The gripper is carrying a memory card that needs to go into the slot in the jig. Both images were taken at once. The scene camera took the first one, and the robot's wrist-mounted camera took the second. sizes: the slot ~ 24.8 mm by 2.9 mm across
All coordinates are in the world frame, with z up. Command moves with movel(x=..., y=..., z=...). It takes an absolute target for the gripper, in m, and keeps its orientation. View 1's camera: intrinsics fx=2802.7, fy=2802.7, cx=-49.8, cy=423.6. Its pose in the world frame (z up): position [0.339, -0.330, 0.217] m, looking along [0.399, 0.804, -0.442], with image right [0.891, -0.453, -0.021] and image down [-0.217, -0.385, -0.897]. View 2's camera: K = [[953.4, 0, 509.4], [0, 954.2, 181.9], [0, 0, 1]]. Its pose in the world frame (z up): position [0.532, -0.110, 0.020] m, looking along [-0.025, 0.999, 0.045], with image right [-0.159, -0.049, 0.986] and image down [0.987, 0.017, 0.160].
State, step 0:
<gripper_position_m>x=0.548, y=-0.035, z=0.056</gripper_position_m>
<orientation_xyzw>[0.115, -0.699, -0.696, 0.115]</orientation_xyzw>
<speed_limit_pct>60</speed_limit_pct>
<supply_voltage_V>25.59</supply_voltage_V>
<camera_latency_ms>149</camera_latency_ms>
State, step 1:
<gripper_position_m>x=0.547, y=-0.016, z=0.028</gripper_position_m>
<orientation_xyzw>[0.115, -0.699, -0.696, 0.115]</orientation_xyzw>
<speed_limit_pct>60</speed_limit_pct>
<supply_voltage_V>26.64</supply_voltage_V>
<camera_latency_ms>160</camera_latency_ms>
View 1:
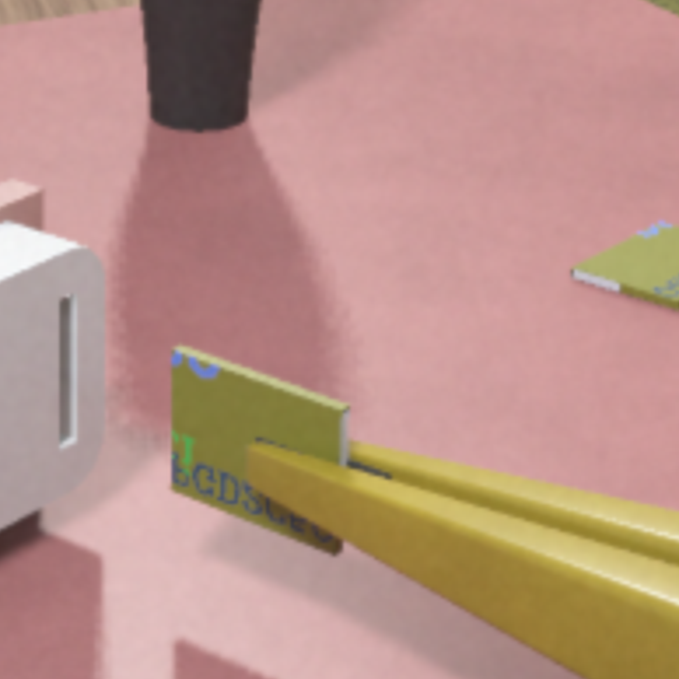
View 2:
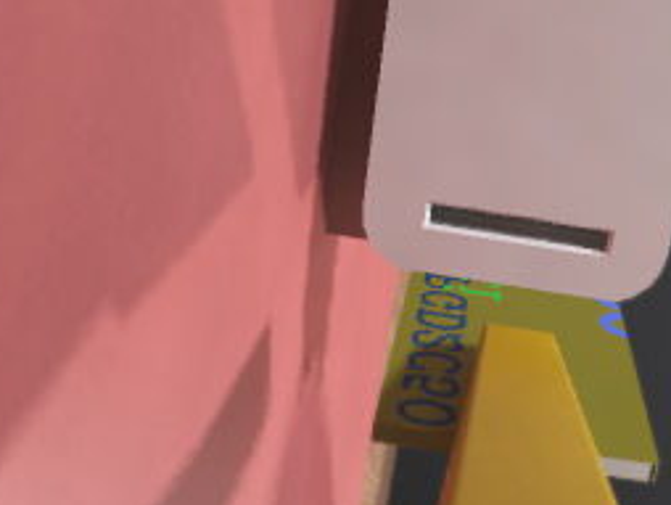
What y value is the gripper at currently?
-0.016 m
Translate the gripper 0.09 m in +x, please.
movel(x=0.637, y=-0.016, z=0.028)
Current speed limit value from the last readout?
60%
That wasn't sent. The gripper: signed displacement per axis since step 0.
x=-0.001, y=0.019, z=-0.028
